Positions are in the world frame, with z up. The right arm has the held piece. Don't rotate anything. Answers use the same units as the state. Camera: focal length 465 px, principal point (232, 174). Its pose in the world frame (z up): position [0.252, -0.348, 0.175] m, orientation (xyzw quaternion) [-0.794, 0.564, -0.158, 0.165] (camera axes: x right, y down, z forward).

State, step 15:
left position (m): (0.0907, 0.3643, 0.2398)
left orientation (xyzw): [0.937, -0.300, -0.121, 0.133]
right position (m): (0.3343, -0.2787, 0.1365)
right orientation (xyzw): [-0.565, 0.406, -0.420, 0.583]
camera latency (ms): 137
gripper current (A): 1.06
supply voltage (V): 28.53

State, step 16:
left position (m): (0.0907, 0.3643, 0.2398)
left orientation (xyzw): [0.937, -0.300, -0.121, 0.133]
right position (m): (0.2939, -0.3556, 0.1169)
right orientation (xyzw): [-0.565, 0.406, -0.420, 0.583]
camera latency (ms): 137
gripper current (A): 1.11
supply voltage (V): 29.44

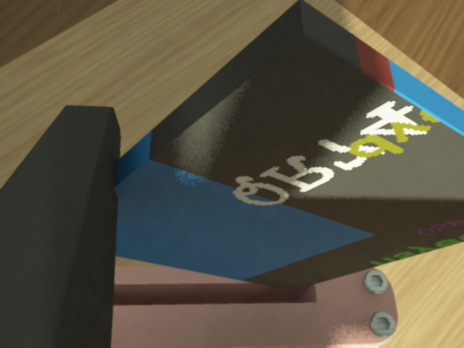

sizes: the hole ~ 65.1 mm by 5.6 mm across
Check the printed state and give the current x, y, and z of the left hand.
(0.0907, 0.3643, 0.2398)
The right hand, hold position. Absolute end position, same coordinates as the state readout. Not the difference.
(0.2939, -0.3556, 0.1169)
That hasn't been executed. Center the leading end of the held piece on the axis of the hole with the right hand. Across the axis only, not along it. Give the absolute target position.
(0.2922, -0.3580, 0.1169)
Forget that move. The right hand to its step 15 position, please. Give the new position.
(0.3343, -0.2787, 0.1365)
